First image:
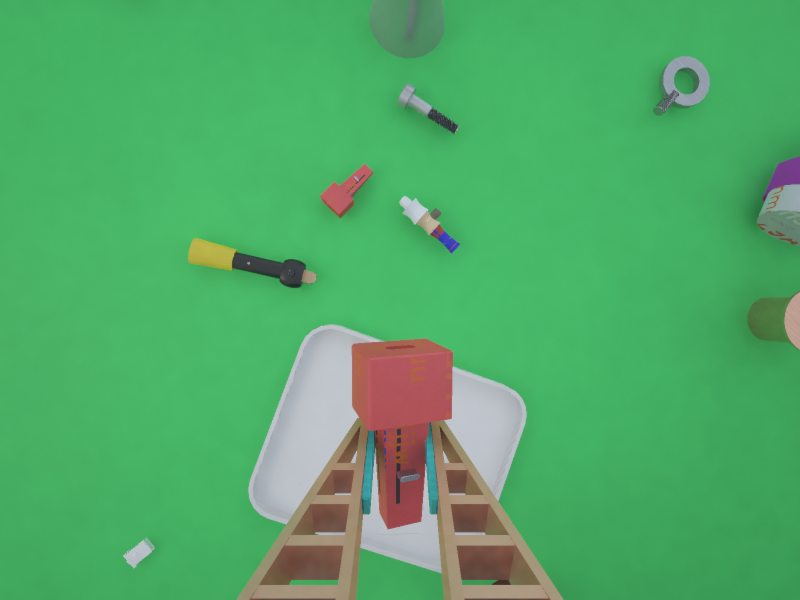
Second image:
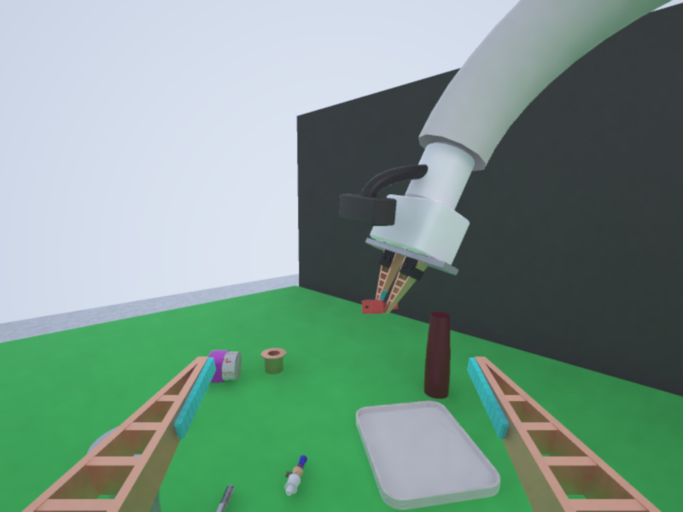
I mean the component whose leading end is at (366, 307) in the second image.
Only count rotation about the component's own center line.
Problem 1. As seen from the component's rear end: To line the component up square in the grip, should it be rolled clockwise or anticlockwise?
anticlockwise

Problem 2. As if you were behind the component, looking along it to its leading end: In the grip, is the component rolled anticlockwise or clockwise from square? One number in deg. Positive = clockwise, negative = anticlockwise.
20
